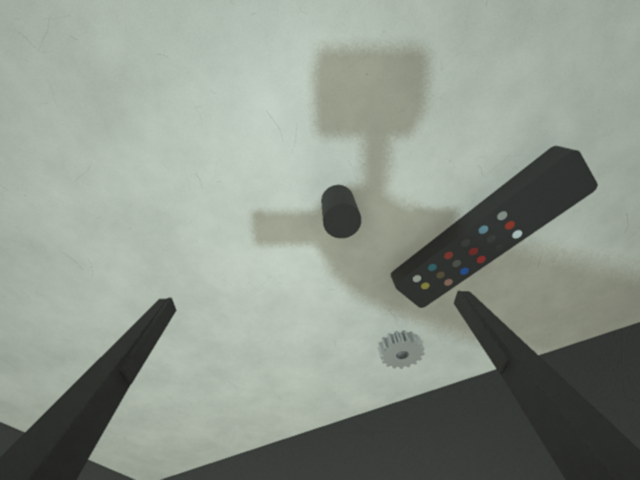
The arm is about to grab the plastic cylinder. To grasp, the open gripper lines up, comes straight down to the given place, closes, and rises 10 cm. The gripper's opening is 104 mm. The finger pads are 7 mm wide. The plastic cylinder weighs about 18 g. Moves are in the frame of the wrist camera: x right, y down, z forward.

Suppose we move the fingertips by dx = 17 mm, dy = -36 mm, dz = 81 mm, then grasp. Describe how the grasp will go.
It's held firmly, and lifts cleanly.
